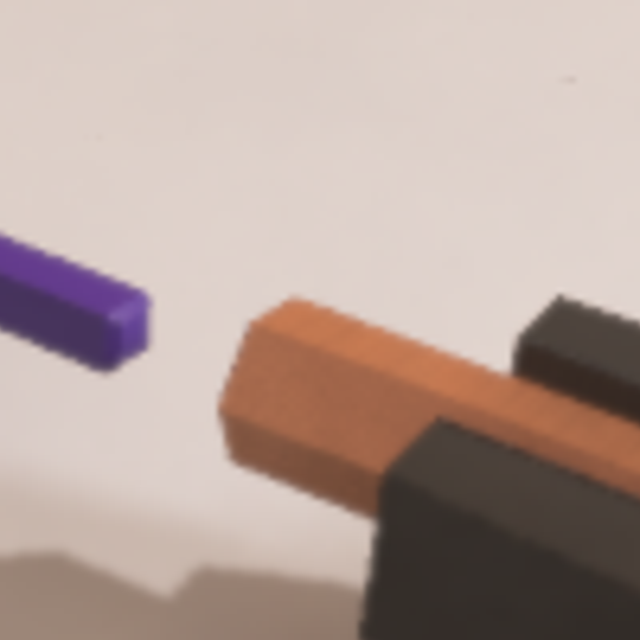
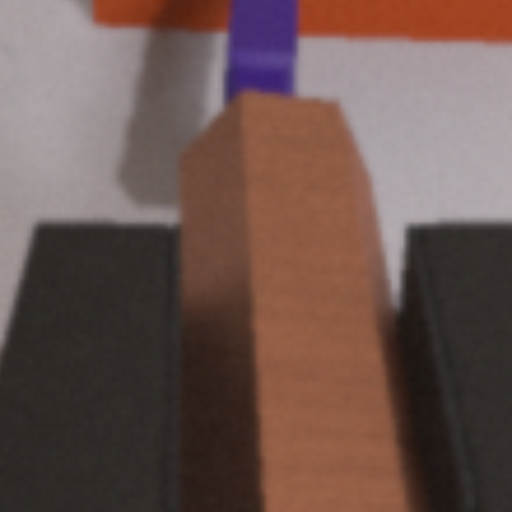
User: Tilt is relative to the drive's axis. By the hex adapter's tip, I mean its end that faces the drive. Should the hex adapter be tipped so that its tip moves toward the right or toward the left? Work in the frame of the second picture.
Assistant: Its tip should move toward the right.
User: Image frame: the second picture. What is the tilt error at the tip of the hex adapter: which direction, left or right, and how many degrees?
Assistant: Left, 4.6°
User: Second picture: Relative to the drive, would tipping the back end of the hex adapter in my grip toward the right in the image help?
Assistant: No
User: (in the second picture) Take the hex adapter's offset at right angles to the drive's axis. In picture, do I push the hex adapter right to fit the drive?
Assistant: No
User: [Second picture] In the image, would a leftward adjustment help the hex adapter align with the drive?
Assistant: Yes
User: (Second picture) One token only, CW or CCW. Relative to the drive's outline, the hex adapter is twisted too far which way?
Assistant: CW
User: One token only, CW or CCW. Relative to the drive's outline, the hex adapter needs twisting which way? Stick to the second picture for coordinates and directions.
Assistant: CCW
